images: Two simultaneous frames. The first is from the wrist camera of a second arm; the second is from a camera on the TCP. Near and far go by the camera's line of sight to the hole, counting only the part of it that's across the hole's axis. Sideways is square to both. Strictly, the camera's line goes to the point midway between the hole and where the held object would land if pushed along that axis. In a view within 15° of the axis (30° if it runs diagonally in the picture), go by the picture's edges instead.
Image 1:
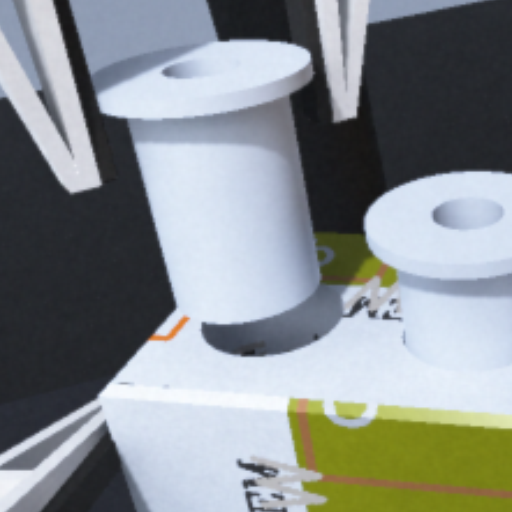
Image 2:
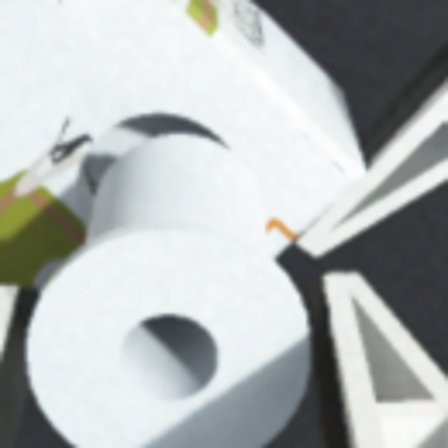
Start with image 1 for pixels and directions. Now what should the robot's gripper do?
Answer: Tilt the gripped insert's rear end 2° towards the camera, pivoting on its tip. Shift the gripped insert 2.4 mm right. Then slide it straight in.
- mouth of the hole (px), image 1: (273, 315)
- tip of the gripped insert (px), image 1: (249, 286)
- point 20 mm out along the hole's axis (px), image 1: (248, 184)
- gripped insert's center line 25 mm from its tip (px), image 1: (210, 107)
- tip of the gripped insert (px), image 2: (178, 213)
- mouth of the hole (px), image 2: (159, 191)
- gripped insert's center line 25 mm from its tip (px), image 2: (171, 329)
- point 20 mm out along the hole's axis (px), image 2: (151, 268)
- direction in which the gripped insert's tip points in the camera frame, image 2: [-0.02, -0.33, 0.94]
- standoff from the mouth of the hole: 5.6 mm
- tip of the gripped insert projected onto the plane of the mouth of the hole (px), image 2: (180, 193)
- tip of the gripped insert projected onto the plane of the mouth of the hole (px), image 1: (256, 320)
